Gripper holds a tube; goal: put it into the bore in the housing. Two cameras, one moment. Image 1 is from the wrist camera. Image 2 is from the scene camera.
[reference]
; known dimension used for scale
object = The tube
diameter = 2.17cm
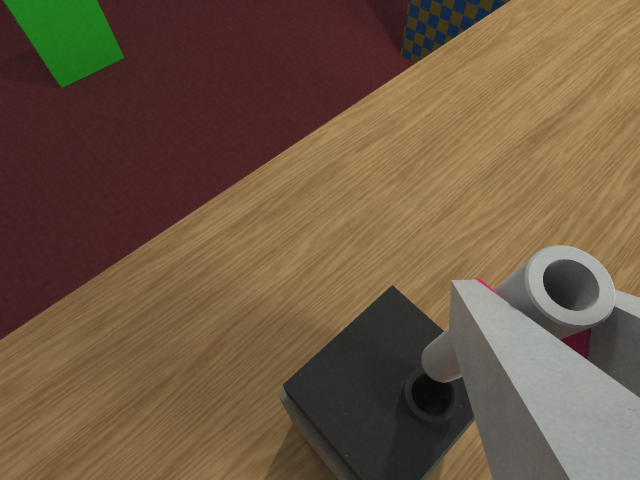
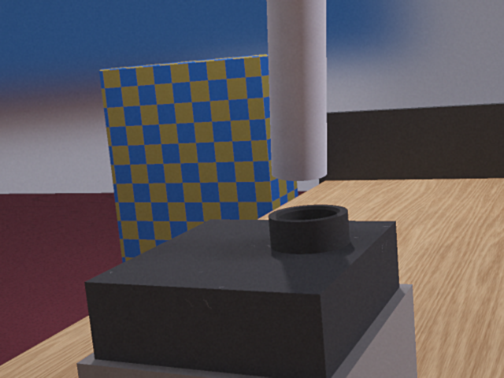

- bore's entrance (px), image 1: (432, 393)
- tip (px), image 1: (441, 361)
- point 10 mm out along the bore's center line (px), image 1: (436, 389)
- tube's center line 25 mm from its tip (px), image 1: (453, 354)
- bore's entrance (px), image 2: (307, 212)
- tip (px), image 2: (299, 173)
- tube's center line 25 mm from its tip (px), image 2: (298, 110)
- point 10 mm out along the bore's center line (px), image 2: (305, 186)
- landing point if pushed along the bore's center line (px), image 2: (301, 205)
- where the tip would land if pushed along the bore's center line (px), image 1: (436, 367)

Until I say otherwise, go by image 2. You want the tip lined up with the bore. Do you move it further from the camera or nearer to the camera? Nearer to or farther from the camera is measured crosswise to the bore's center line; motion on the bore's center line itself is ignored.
nearer

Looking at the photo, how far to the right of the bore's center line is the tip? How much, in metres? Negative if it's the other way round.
-0.0022

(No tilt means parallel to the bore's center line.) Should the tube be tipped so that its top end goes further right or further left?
left

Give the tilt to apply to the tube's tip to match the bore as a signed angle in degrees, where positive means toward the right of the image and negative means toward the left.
+3°

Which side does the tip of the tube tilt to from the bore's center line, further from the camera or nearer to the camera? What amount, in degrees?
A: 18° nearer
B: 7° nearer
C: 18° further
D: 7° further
D

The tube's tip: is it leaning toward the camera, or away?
away

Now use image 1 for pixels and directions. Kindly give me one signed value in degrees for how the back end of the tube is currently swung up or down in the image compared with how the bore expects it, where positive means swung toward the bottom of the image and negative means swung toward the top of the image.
+8°

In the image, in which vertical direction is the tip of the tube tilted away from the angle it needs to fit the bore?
Up
